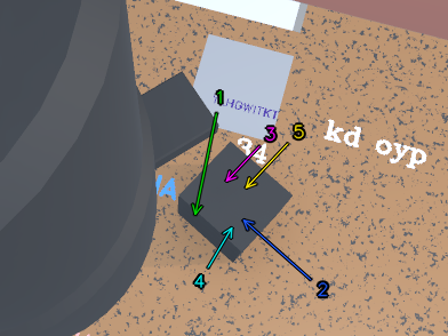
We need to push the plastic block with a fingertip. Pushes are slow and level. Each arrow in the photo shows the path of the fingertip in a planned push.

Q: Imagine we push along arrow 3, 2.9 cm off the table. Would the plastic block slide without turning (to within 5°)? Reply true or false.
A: false
